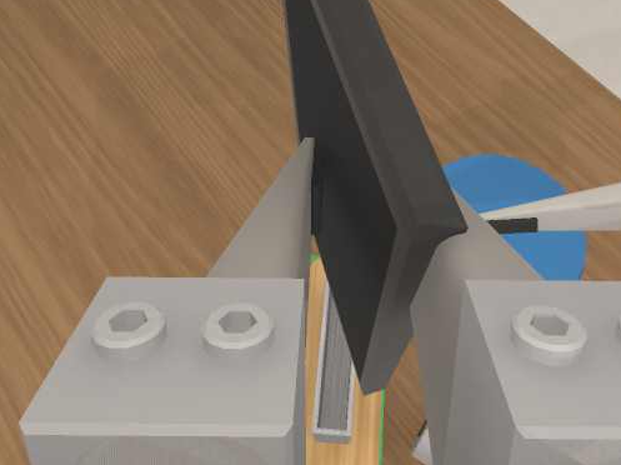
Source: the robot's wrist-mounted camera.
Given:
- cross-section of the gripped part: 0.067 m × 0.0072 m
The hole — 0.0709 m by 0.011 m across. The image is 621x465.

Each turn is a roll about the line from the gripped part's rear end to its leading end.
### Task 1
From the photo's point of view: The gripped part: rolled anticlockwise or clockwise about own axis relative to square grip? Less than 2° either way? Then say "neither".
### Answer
Anticlockwise
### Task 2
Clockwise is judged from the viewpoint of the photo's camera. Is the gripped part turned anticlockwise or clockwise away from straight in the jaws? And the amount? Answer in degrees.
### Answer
17° anticlockwise
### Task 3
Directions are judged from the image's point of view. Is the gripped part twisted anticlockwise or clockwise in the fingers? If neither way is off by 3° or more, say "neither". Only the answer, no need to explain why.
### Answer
Anticlockwise
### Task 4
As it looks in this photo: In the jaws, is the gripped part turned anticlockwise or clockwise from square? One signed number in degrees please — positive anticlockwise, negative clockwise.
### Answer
17
